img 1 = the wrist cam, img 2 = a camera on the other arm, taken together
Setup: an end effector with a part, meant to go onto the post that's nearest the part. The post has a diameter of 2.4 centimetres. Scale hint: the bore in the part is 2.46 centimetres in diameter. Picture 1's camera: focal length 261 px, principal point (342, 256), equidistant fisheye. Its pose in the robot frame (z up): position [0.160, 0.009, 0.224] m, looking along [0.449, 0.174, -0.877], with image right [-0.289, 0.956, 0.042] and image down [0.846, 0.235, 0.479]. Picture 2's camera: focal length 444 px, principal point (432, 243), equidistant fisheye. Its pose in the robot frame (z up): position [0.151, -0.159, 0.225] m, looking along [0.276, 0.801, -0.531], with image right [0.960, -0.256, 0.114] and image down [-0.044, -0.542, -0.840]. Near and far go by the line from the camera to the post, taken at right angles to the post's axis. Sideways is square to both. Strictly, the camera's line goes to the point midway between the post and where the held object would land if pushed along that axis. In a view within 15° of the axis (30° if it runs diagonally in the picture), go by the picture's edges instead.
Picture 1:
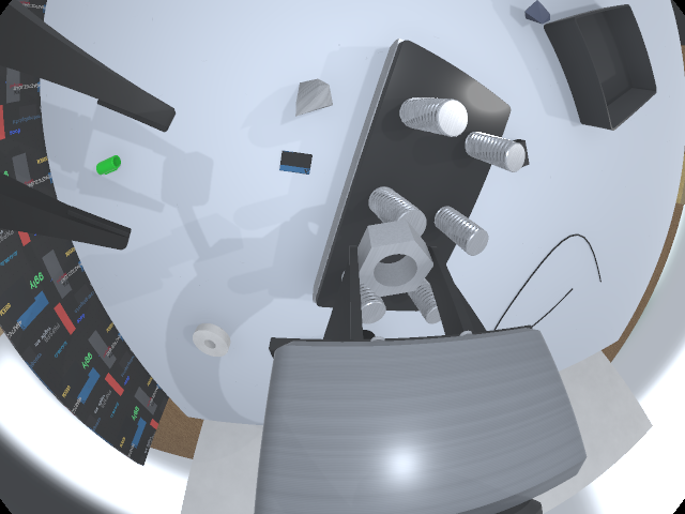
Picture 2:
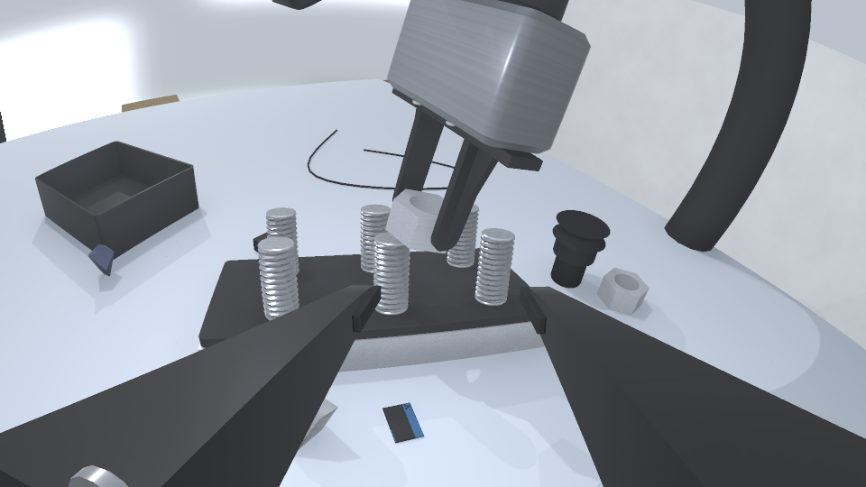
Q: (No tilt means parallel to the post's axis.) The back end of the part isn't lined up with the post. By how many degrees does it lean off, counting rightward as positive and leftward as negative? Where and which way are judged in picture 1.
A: -15°

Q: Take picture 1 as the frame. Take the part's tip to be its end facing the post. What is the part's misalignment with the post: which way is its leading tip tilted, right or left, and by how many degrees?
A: Right, 15 degrees

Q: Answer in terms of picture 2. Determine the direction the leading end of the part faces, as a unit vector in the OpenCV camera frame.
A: [-0.29, 0.85, 0.44]

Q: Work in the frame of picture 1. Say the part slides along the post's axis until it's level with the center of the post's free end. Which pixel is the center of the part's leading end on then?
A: (386, 243)

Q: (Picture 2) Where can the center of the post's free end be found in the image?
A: (392, 237)

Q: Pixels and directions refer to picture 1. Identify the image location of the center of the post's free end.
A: (411, 227)

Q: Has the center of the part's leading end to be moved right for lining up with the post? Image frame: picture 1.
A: yes

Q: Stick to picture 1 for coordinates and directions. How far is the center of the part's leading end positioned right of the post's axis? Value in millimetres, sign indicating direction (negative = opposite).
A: -18.9

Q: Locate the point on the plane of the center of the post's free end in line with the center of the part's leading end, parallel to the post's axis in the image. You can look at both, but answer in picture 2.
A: (419, 243)

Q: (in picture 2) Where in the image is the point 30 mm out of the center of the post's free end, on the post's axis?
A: (393, 191)

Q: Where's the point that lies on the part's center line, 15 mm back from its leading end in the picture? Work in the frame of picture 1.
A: (394, 264)

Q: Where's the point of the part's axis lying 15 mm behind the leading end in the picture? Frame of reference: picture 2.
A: (427, 213)

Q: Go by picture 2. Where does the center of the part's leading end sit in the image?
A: (420, 234)

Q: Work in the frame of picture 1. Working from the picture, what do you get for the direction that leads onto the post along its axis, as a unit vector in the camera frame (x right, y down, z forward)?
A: [-0.25, -0.52, 0.82]

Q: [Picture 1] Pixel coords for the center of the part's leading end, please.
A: (390, 248)

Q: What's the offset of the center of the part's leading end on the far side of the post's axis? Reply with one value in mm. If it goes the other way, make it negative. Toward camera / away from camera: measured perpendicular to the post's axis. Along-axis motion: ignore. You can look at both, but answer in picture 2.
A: -8.8

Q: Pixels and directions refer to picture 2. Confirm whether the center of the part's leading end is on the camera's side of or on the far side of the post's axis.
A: camera's side
